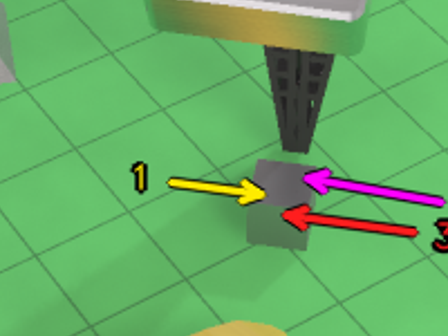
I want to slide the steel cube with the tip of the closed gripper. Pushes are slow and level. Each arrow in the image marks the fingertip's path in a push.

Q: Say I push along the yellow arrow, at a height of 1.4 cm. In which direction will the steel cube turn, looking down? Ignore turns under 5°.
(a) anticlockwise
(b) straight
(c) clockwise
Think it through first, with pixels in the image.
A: The push goes from (171, 182) to (260, 194).
In the image, it goes mostly right.
The center of mass is at (281, 204). Projected to the push's height, it's at (282, 197).
The push's line passes through the center of mass.
Pushing right, through the center of mass, slides it with almost no turn.
Answer: b
